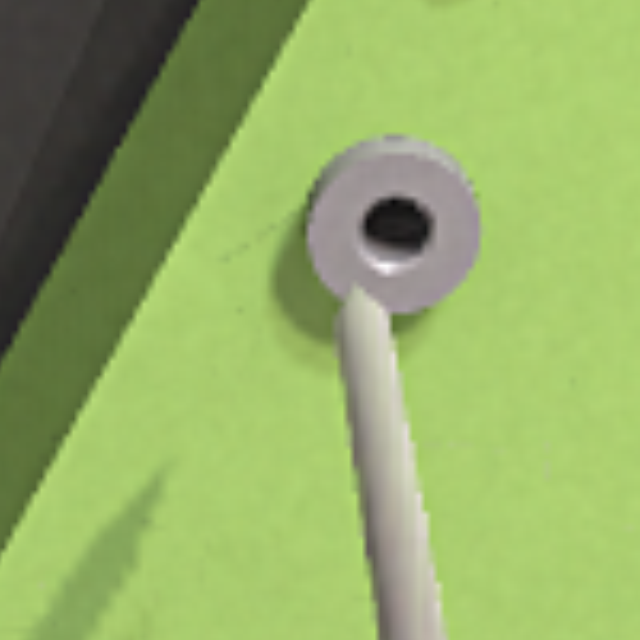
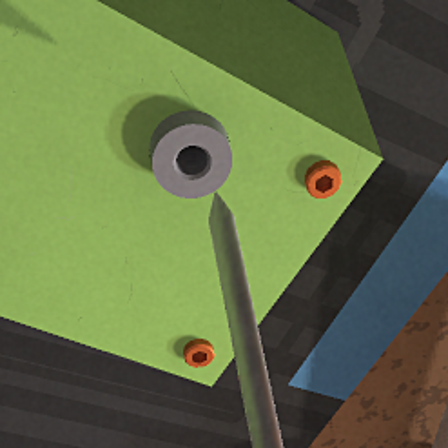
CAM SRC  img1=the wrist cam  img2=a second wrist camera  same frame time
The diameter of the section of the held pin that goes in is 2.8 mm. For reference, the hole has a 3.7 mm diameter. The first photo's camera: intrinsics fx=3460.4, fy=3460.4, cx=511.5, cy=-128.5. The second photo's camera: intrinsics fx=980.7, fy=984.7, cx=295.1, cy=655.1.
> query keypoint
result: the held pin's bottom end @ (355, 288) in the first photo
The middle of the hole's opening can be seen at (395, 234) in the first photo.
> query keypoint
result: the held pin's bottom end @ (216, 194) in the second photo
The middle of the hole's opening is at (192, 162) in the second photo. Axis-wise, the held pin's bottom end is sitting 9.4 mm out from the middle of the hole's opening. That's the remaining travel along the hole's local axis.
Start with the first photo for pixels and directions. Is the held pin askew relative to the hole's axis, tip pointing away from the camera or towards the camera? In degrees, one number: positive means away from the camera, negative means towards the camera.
-1

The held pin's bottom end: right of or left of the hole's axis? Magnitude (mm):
3 mm left

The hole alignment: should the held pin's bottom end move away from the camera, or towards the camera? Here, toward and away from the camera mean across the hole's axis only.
away
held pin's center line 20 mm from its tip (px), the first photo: (386, 479)
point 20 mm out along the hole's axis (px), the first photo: (432, 399)
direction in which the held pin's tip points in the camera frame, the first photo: [-0.11, -0.32, 0.94]
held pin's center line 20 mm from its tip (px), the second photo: (242, 324)
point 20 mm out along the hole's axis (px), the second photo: (219, 283)
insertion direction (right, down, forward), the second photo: [-0.19, -0.87, 0.46]
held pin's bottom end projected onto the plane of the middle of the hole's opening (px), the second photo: (203, 139)
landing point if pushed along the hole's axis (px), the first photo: (341, 215)
